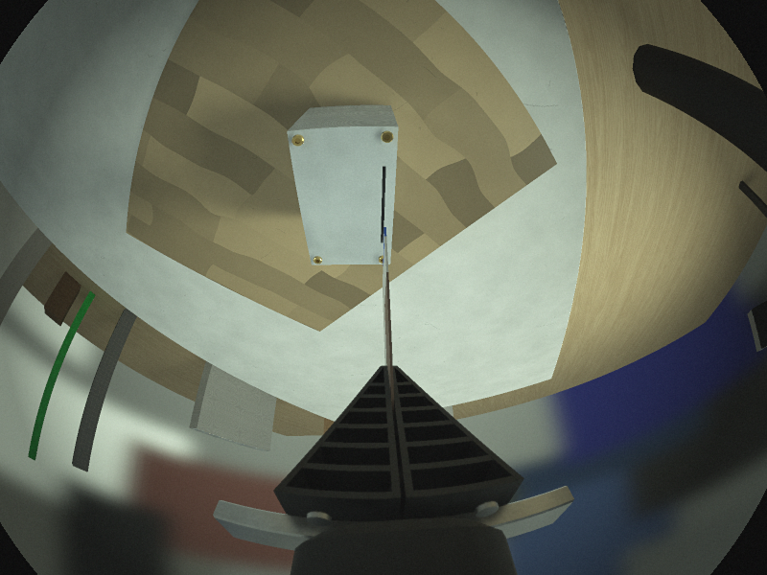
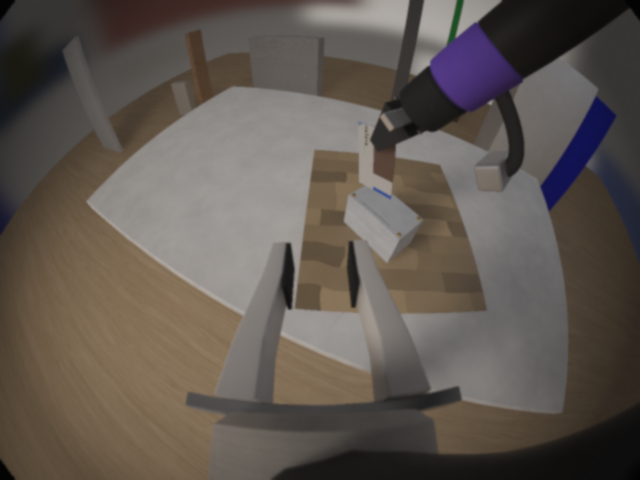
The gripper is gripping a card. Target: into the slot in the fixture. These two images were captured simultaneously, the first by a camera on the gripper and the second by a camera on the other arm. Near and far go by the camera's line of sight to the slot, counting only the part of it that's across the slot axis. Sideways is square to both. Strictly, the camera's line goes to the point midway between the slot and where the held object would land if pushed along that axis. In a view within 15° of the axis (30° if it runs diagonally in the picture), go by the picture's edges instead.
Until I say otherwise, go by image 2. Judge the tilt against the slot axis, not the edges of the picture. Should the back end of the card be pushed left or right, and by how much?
Right, 10°
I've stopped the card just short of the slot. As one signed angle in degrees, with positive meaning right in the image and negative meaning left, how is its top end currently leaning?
-10°
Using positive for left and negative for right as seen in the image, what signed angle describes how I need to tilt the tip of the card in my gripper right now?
10°
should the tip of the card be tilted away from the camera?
yes
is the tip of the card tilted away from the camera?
no
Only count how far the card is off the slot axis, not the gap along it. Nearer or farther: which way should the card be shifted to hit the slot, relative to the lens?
Nearer
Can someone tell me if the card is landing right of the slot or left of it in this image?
It's landing left of it.
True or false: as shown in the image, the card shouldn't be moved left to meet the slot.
True
